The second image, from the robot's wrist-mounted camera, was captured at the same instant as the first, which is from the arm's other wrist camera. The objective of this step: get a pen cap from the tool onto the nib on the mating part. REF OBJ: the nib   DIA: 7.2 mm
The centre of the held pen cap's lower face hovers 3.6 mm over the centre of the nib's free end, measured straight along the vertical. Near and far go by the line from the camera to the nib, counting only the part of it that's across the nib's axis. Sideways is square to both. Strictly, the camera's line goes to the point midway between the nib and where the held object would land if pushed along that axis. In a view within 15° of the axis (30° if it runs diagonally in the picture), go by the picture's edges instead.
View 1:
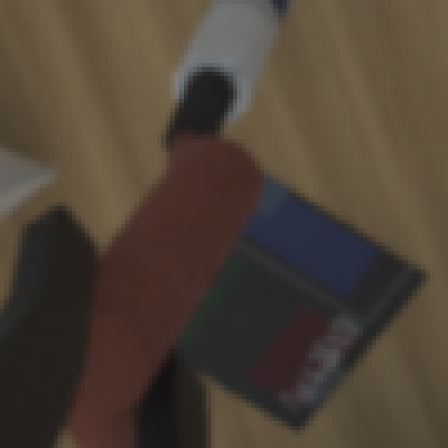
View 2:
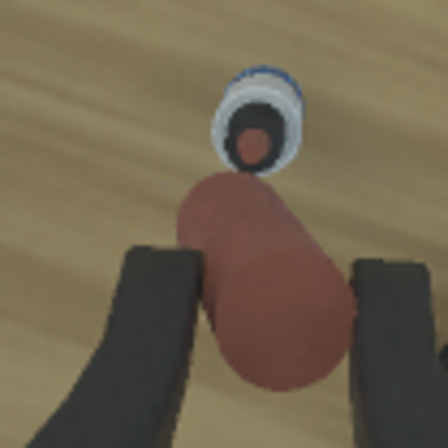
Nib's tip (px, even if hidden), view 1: (170, 181)
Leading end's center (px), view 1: (218, 179)
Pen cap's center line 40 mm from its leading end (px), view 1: (118, 324)
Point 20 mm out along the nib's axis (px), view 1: (134, 263)
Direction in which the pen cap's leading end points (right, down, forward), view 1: [0.20, -0.24, 0.95]
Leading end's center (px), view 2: (230, 225)
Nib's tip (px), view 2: (251, 154)
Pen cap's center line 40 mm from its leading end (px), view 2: (273, 298)
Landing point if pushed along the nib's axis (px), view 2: (231, 220)
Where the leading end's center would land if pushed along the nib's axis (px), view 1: (223, 165)
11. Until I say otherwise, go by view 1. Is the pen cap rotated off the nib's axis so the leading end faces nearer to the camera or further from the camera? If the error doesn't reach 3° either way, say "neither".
Further
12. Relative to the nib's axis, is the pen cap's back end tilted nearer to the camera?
Yes
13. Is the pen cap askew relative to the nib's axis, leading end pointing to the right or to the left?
Right
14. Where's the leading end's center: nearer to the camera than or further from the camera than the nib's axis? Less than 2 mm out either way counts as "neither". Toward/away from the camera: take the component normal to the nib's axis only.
Nearer
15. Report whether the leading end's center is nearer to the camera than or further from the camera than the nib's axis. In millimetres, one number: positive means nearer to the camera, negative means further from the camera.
4.9
